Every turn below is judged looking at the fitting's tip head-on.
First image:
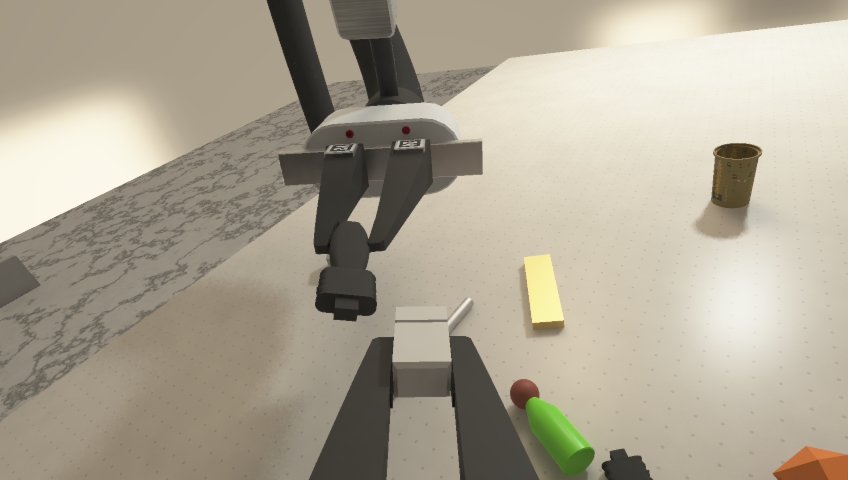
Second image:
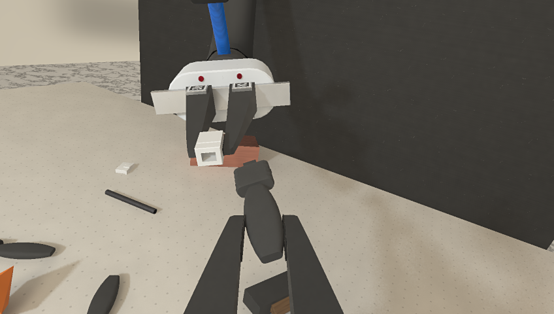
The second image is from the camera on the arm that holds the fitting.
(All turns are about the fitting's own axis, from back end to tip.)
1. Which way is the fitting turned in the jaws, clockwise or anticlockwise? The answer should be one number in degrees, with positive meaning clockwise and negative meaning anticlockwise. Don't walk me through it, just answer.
15

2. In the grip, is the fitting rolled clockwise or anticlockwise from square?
clockwise
